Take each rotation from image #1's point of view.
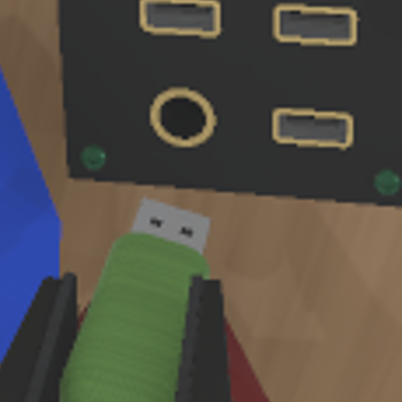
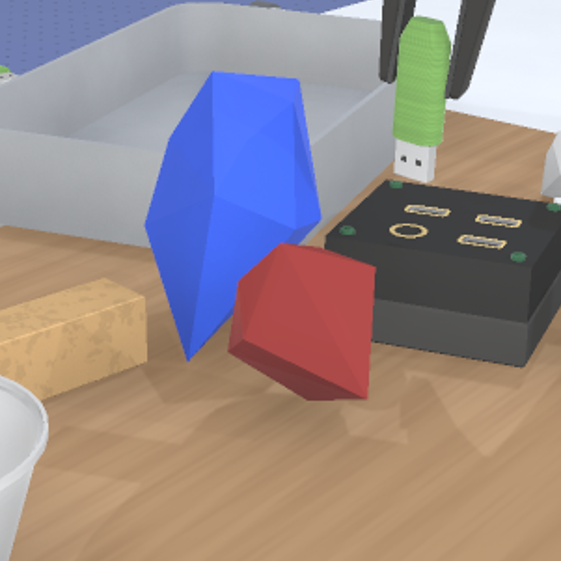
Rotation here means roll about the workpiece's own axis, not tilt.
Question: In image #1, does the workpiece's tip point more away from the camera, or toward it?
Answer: Away

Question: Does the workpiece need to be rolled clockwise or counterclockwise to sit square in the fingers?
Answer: Counterclockwise
